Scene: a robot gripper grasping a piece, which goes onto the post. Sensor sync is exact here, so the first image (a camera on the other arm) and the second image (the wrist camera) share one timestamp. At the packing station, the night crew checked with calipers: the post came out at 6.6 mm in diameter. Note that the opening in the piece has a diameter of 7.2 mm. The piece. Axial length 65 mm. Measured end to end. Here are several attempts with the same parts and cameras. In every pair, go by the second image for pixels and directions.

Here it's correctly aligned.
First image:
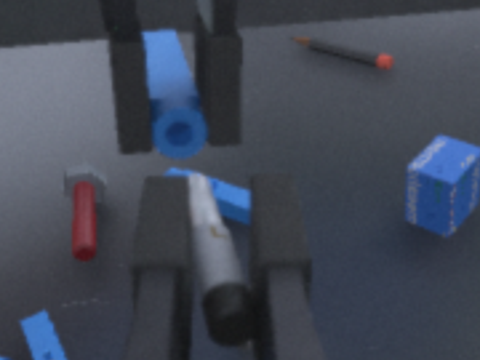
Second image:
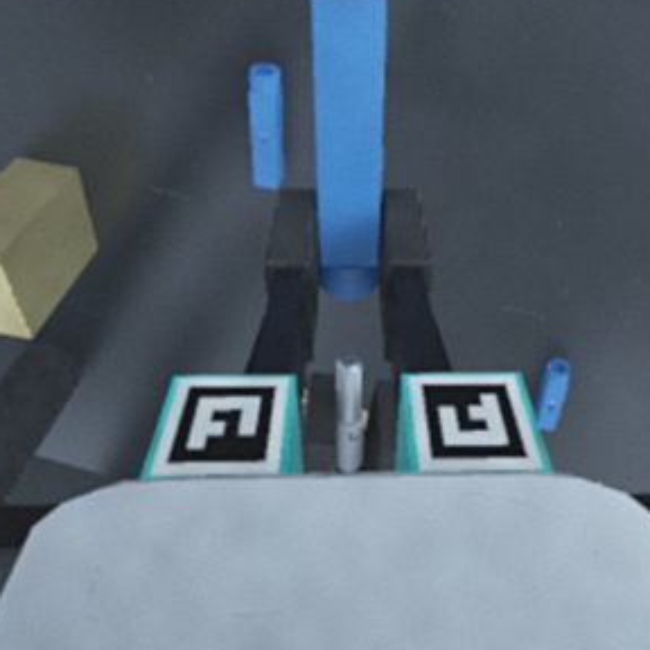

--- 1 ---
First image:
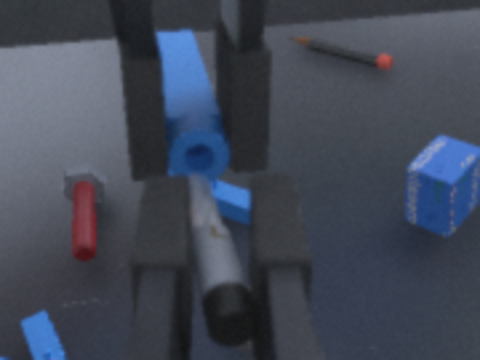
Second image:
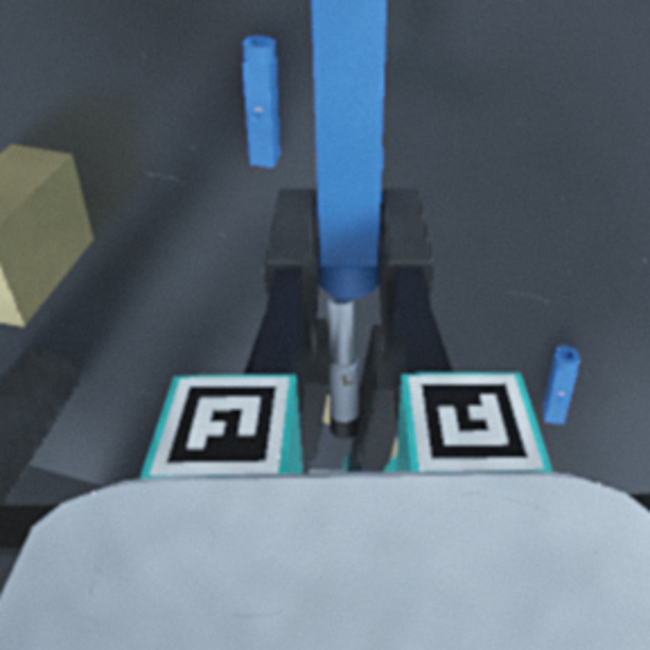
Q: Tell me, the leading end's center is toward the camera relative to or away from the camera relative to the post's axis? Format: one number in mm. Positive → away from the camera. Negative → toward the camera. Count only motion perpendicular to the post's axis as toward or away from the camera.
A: -3.3
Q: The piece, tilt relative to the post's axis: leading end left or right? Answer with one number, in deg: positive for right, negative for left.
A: -1

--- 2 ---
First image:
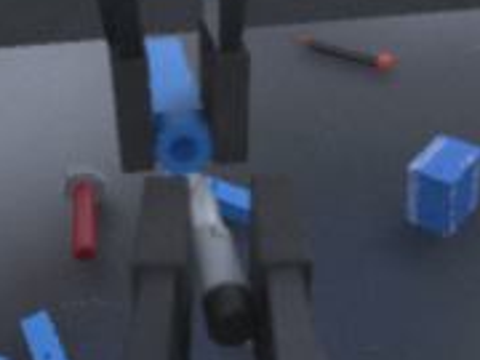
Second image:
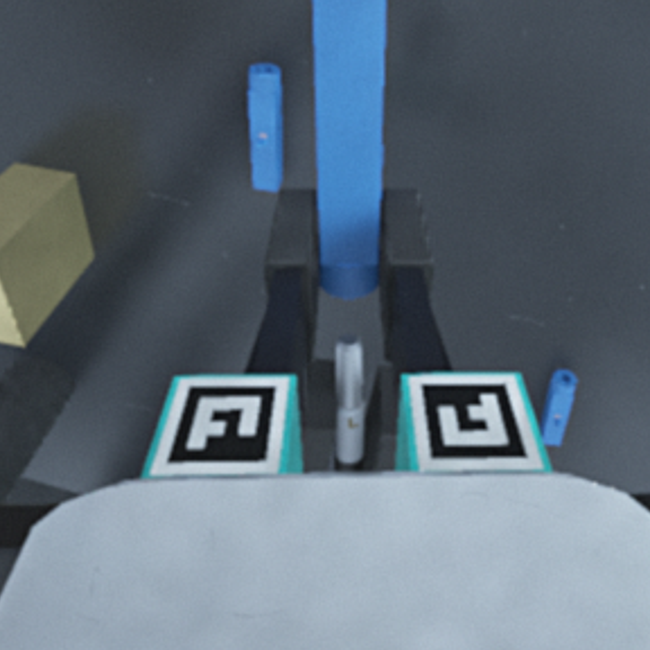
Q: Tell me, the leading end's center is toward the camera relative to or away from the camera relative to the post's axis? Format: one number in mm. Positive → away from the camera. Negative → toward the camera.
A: +0.1
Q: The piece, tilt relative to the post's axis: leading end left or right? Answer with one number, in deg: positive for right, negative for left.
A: 0

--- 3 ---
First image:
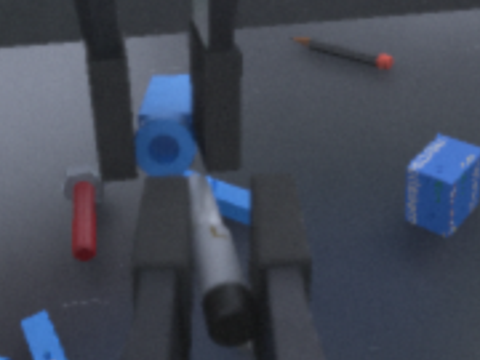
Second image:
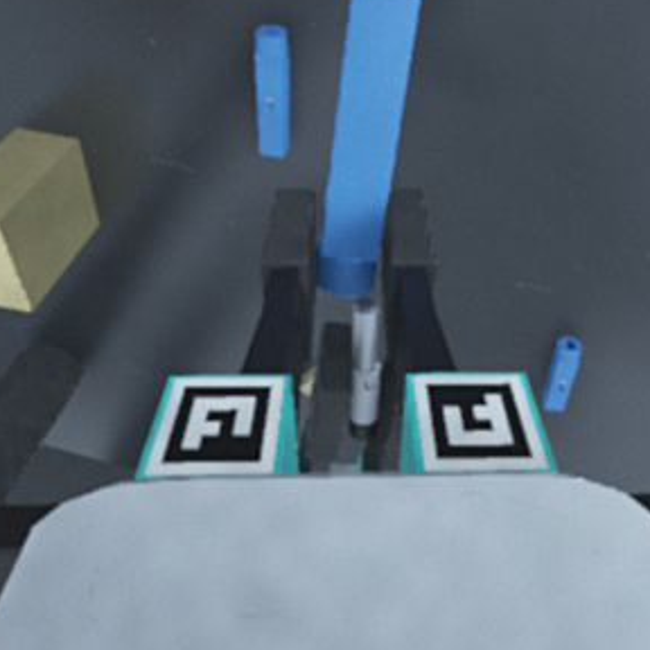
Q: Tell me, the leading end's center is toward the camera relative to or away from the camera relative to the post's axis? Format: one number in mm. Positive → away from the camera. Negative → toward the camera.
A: -4.5
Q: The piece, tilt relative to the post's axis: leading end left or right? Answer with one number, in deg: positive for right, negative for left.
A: -7
